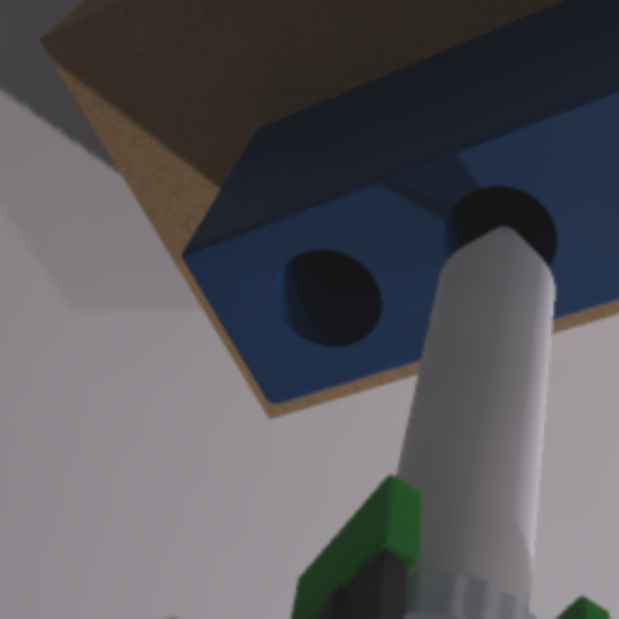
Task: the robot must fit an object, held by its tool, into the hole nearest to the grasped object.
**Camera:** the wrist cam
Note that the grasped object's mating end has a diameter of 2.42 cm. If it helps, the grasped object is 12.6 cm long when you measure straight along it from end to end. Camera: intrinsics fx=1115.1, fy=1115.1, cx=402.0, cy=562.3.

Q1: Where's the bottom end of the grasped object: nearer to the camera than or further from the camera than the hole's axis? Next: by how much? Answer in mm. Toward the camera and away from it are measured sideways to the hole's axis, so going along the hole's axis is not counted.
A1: Nearer, 1 mm
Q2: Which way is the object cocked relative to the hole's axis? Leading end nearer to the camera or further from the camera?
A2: Nearer
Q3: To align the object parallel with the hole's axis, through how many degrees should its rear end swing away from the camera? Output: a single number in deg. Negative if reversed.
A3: -2
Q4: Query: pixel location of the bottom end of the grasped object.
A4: [503, 239]
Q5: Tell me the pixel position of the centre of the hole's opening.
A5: [498, 241]
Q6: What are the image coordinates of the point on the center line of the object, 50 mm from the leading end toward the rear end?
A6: [484, 371]
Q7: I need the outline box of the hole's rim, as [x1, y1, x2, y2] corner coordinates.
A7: [441, 185, 557, 293]
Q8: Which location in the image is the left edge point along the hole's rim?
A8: [441, 233]
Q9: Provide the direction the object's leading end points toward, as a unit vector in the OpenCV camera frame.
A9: [0.14, -0.70, 0.70]
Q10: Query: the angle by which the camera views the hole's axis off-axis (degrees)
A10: 27°
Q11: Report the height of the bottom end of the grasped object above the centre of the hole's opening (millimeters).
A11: 0 mm
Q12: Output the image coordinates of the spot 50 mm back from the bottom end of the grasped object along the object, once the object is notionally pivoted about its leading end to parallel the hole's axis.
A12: [484, 362]
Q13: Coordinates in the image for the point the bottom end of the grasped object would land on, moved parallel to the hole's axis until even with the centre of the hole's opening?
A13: [503, 238]
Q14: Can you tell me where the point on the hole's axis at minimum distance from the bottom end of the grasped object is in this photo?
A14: [498, 242]
